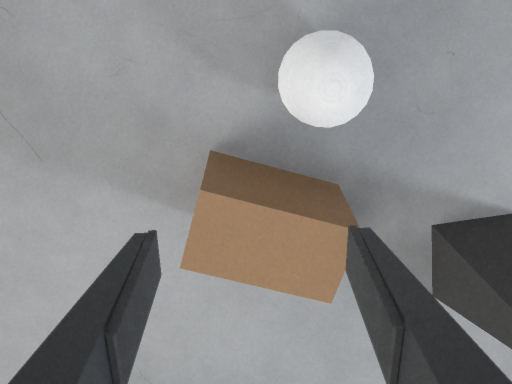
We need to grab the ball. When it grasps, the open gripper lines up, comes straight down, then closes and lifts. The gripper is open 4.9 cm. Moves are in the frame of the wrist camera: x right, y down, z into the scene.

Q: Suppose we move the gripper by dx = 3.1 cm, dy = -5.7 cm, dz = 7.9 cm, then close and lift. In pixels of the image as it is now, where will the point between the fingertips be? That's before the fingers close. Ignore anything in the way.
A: (327, 94)

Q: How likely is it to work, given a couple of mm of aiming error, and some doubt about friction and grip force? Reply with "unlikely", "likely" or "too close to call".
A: likely
